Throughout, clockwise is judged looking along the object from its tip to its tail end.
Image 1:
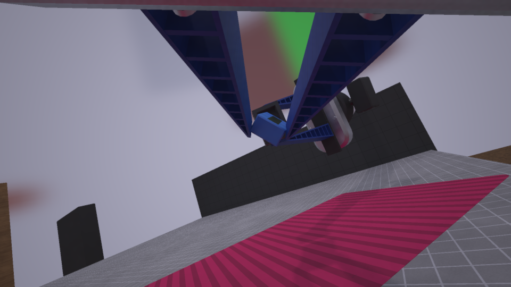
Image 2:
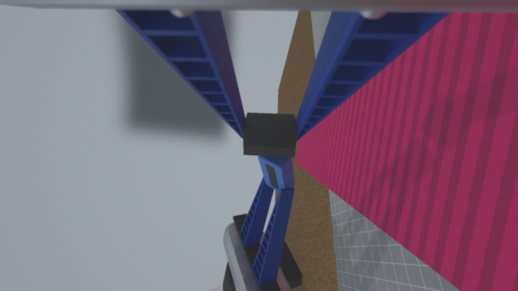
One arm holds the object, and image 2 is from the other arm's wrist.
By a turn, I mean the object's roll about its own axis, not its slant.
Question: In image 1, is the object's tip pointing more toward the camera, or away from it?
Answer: away

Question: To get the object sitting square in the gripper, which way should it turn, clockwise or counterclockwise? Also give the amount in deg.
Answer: clockwise, 25°

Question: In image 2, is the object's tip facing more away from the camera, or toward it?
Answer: toward
